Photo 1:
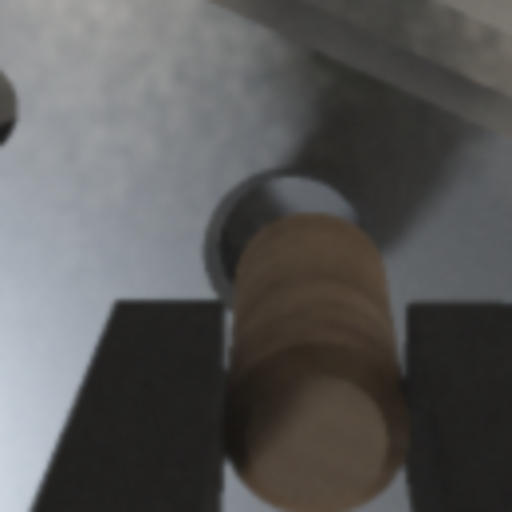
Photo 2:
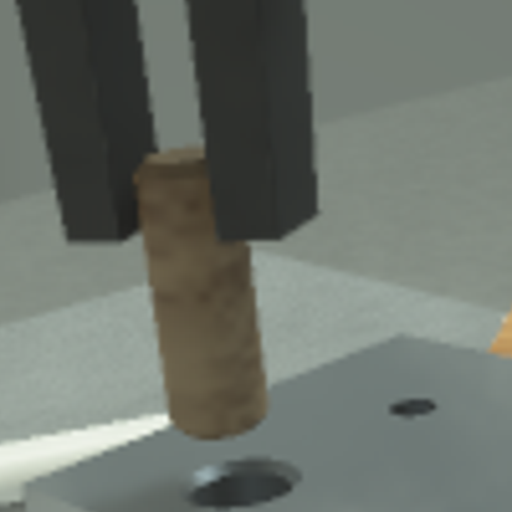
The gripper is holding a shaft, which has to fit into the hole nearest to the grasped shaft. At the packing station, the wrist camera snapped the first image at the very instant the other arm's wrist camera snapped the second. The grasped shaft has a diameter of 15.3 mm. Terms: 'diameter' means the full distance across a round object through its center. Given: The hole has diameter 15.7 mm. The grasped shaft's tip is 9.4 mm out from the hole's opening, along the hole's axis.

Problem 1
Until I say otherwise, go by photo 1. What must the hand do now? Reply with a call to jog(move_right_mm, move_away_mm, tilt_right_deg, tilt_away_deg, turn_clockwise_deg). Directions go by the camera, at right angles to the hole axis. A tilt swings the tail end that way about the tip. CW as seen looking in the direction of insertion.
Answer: jog(-1.9, 0.1, 0, 0, 0)

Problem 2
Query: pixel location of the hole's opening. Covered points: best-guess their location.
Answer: (291, 252)

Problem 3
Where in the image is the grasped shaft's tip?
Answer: (310, 278)

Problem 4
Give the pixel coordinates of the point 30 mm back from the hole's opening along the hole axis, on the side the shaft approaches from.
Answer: (293, 350)

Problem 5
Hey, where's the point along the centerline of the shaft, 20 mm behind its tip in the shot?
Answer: (313, 346)

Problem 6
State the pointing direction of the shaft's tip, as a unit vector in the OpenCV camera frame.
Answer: [0.03, -0.27, 0.96]

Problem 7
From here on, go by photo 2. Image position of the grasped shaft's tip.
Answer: (220, 426)

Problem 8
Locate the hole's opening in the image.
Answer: (239, 482)

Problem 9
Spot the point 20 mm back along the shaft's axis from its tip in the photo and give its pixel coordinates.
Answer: (203, 300)

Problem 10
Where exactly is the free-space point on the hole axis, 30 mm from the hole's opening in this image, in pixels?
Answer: (214, 295)

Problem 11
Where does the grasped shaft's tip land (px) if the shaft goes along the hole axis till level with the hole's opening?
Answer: (228, 482)

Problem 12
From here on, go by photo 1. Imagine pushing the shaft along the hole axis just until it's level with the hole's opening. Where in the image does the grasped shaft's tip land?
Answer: (309, 250)
